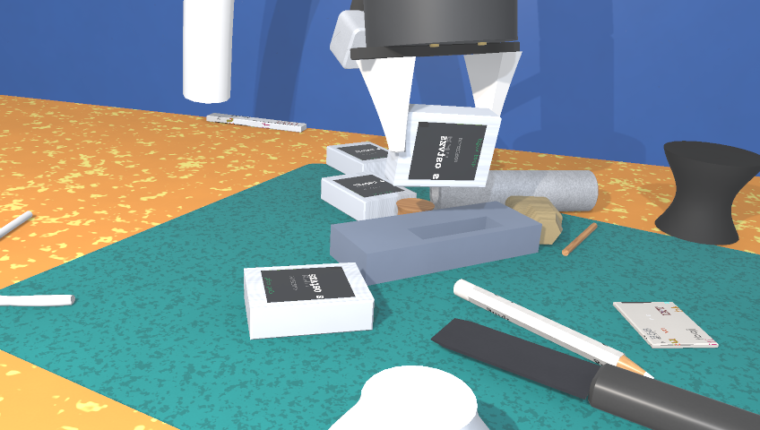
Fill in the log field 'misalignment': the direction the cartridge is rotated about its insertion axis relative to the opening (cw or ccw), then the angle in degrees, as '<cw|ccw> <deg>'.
cw 11.0
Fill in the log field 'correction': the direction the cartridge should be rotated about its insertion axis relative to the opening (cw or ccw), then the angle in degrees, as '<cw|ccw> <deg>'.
ccw 11.0
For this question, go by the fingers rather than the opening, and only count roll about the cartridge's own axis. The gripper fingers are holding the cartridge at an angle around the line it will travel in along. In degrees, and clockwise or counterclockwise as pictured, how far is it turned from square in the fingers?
16.7 degrees, clockwise
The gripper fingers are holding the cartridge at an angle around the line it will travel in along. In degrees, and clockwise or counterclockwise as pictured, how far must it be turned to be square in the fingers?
16.7 degrees, counterclockwise
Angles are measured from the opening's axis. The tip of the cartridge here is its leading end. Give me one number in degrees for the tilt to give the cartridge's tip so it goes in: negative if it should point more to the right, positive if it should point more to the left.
-6.1°
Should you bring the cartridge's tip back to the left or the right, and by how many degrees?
The right, 6.1°
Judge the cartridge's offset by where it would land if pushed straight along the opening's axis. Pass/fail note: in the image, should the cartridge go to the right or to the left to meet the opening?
To the right
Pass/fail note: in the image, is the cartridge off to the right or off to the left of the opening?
Off to the left
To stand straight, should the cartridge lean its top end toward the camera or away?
away
